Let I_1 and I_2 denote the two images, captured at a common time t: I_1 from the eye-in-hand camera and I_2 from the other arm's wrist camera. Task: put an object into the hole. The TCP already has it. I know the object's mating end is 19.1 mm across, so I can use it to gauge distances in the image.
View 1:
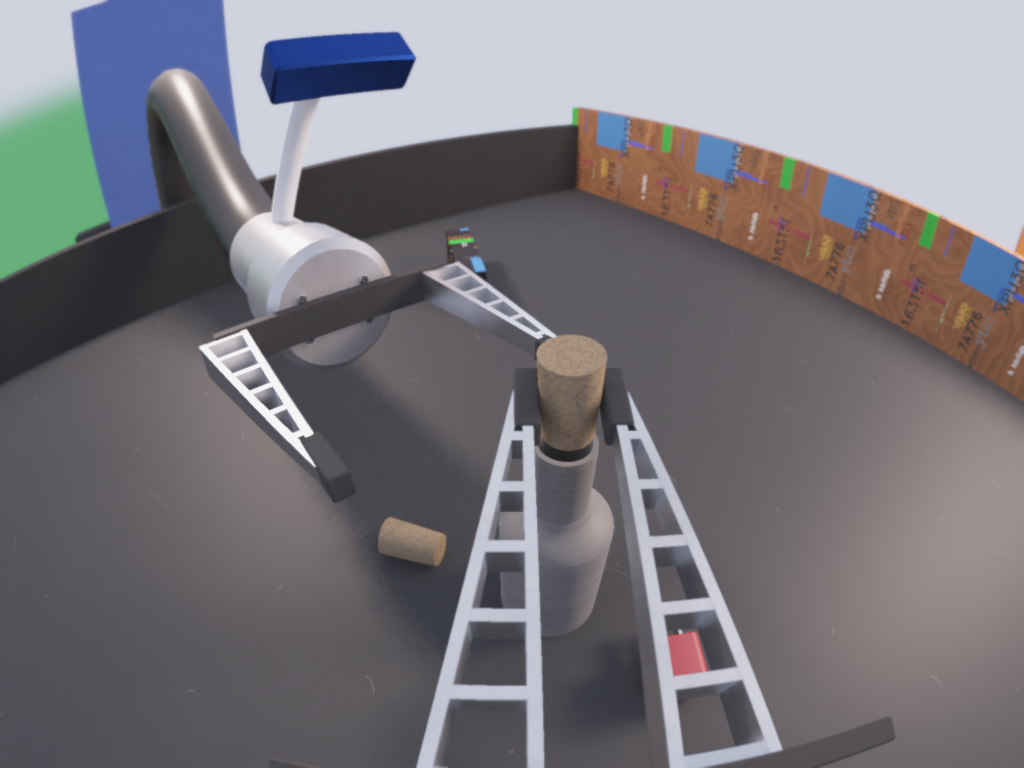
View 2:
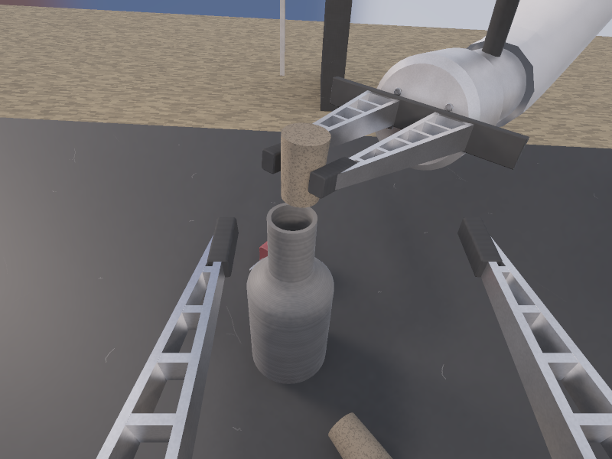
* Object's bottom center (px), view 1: (567, 431)
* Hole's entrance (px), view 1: (565, 441)
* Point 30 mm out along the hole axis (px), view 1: (572, 370)
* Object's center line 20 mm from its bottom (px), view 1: (570, 383)
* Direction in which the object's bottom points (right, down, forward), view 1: [0.03, 0.78, 0.63]
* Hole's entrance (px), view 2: (292, 217)
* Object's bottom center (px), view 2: (300, 196)
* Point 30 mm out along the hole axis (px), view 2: (293, 160)
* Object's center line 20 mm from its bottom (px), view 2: (303, 157)
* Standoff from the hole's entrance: 9.4 mm
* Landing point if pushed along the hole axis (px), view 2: (299, 212)
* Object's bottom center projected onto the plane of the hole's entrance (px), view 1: (565, 452)
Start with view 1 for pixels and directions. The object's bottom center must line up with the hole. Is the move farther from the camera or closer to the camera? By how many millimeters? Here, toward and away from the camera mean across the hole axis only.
5.0 mm farther
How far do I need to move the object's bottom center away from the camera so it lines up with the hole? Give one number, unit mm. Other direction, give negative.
5.0
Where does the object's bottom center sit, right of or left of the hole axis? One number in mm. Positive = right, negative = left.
0.5
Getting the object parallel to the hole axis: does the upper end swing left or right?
Right
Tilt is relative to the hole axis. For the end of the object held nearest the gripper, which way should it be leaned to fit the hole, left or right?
right
